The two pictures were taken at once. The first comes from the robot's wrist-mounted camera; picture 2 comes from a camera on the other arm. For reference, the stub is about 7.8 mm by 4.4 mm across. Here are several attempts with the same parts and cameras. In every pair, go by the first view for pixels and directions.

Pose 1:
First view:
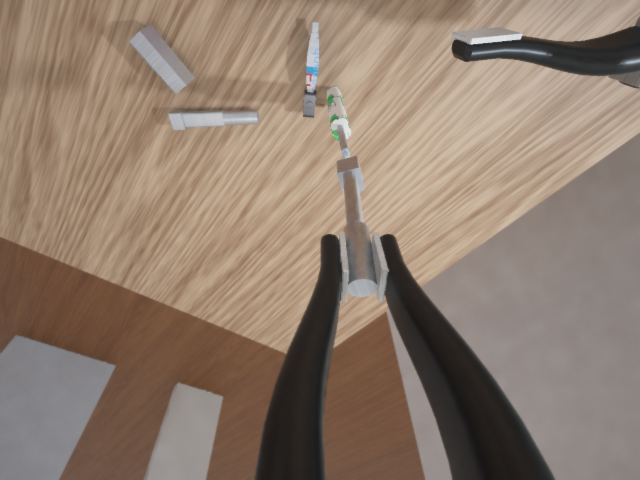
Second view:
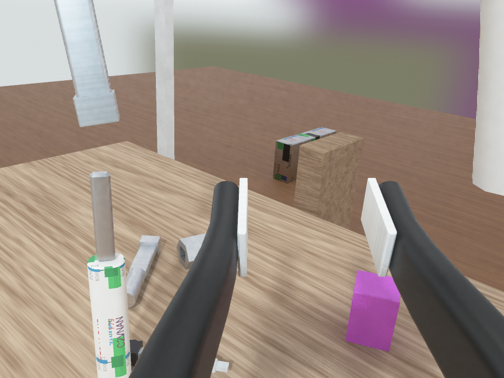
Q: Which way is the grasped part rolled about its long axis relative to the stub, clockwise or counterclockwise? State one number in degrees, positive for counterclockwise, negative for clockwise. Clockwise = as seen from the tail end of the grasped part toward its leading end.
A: -1.2
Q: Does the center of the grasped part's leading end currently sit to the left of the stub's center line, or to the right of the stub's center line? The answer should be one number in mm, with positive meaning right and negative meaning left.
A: 0.4
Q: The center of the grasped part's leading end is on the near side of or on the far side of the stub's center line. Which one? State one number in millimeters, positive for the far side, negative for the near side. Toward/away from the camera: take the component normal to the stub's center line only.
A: -1.7

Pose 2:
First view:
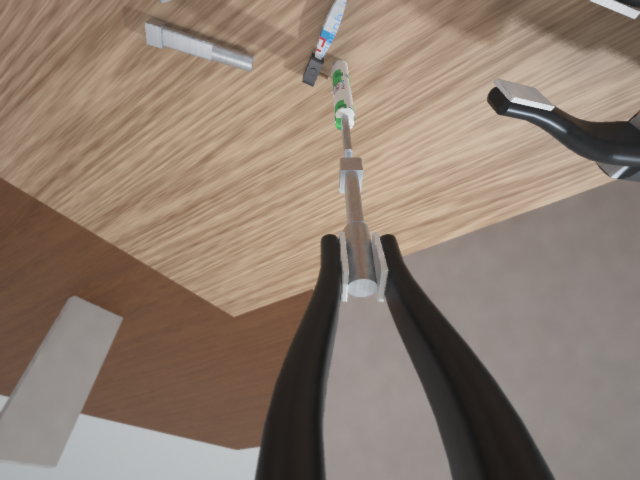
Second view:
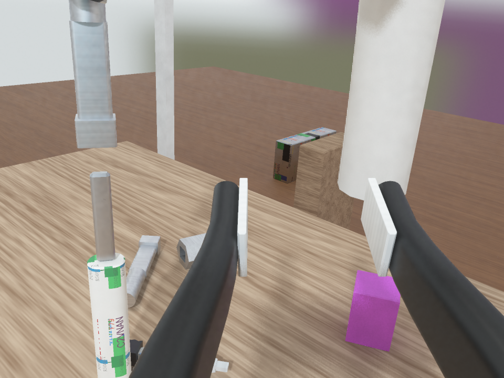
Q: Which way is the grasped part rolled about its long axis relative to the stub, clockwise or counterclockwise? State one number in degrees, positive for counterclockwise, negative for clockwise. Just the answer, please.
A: 0.0
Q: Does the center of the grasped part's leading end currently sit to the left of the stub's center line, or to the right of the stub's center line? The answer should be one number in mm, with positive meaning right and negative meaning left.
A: 0.0
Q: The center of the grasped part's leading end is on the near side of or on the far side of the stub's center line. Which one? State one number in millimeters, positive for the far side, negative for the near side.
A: 0.0

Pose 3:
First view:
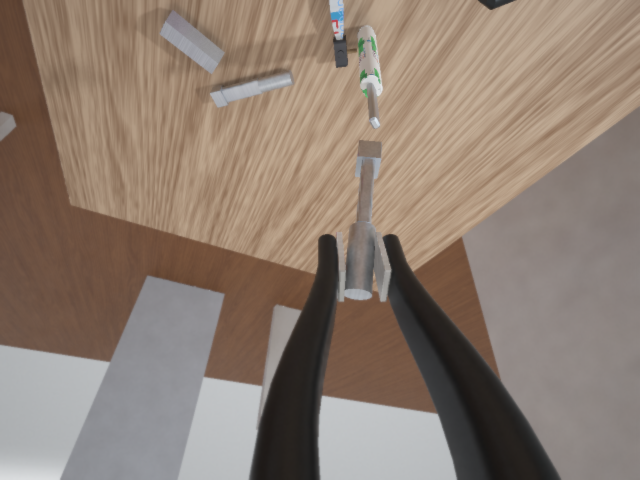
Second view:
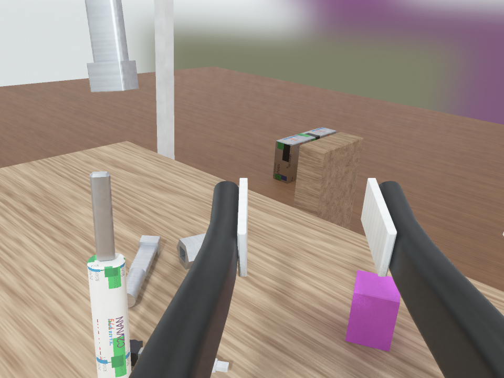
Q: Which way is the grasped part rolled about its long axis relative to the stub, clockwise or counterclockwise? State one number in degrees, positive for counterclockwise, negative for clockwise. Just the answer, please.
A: -32.7
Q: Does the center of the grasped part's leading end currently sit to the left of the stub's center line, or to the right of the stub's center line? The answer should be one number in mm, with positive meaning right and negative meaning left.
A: -4.1
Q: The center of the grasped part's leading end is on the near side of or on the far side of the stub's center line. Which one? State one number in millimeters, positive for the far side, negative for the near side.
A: -6.7
